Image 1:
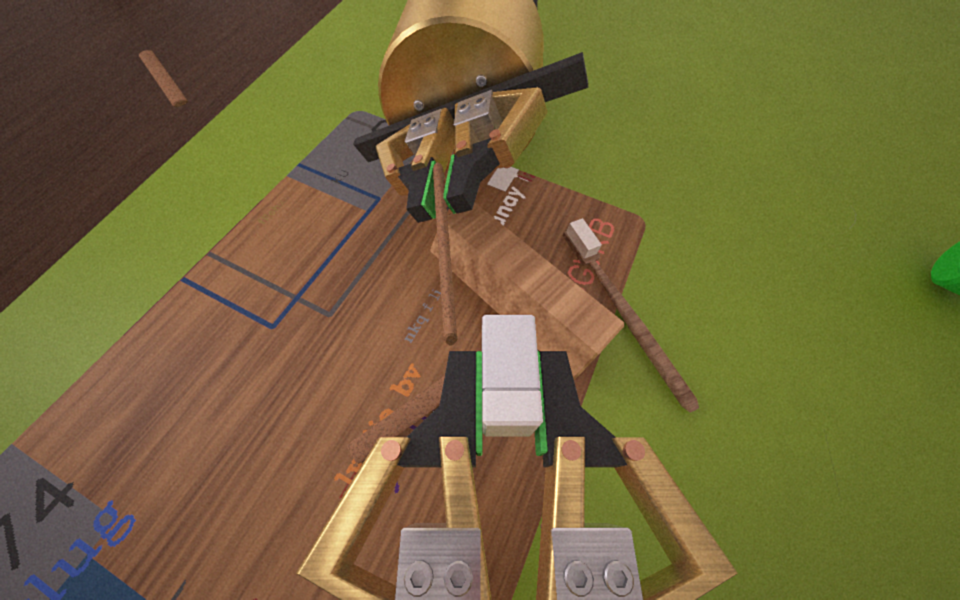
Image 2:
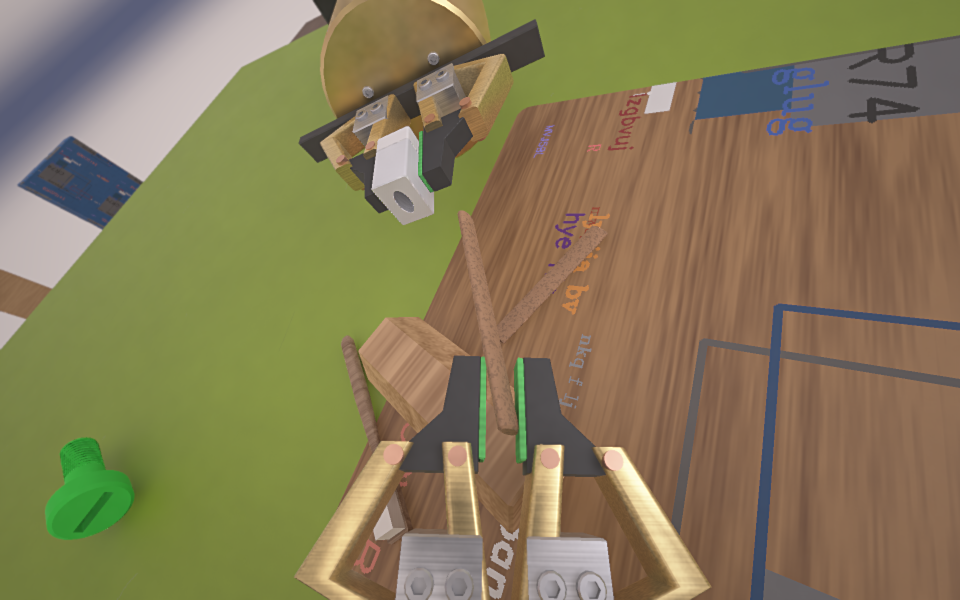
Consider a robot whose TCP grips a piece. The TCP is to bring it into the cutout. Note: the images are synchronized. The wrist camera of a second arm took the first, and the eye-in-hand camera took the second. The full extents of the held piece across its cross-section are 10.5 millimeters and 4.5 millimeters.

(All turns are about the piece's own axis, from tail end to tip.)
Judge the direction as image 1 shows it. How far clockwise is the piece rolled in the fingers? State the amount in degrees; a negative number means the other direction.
27

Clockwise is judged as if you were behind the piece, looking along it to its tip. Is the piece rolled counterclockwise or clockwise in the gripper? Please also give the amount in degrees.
Counterclockwise, 27 degrees

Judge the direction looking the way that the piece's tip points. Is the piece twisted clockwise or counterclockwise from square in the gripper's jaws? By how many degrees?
Counterclockwise, 27 degrees
